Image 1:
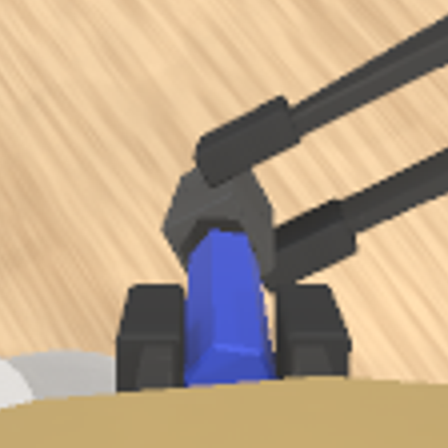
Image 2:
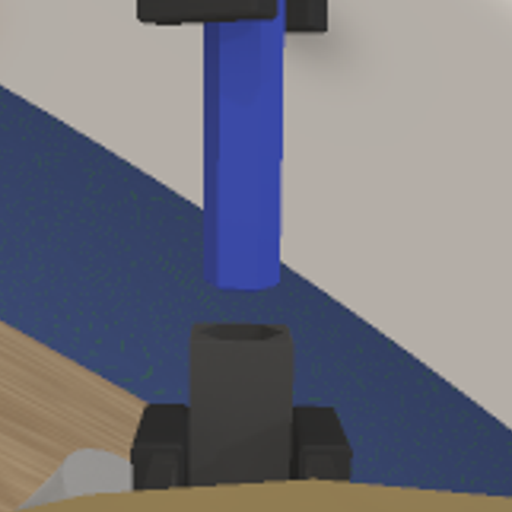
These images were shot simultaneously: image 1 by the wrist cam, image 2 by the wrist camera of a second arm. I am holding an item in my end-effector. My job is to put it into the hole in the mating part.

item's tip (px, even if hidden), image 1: (224, 260)
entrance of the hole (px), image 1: (217, 250)
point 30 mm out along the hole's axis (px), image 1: (207, 309)
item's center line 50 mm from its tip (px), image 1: (230, 371)
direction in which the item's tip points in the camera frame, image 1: [0.05, -0.34, 0.94]
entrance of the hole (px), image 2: (240, 331)
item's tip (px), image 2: (241, 285)
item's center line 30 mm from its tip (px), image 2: (243, 94)
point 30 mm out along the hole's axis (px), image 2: (243, 145)
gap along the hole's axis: 8.0 mm
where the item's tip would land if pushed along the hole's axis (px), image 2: (240, 334)
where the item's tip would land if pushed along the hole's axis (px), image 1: (226, 247)
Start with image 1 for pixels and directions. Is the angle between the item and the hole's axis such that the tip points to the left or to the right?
left
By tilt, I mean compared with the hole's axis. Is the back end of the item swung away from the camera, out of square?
No
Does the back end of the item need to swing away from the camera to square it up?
Yes
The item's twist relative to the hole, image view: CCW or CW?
CW
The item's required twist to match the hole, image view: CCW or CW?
CCW
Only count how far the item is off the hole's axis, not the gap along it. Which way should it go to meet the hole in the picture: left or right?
Left
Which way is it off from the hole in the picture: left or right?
Right
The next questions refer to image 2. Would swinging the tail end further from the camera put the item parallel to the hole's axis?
yes
